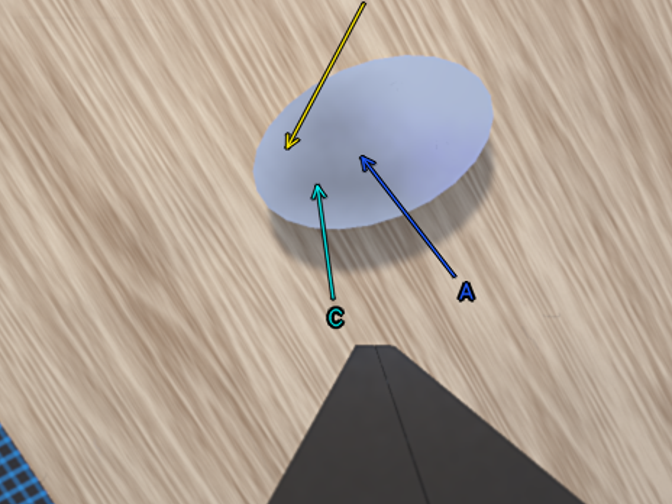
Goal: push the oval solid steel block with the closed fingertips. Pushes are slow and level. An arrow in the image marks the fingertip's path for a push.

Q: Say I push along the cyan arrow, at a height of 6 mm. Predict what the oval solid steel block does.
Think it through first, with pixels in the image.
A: The push goes from [333, 298] to [317, 185].
In the image, it goes mostly up.
The center of mass is at [370, 142].
The push's line passes left of the center of mass.
Pushing up, left of the center of mass, turns it clockwise.
Answer: It slides, and turns clockwise by about 15° (seen from above).
